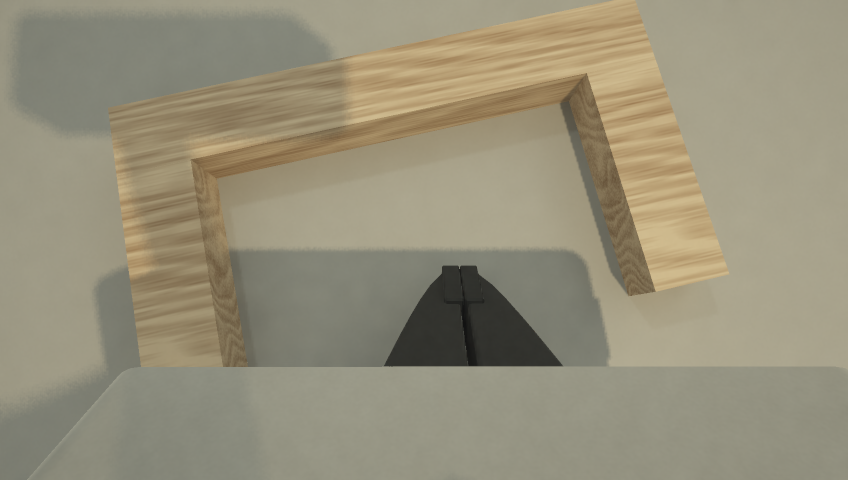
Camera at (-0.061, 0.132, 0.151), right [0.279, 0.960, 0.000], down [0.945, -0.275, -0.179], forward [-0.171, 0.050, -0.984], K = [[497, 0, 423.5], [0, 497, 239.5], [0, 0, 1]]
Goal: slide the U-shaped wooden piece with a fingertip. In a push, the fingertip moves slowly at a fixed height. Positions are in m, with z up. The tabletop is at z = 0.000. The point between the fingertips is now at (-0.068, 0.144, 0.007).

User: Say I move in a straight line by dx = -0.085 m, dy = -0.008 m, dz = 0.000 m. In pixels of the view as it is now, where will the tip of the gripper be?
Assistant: (355, 41)

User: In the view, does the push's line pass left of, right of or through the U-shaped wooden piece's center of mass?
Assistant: Through it

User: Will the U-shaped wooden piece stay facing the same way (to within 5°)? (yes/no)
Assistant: yes
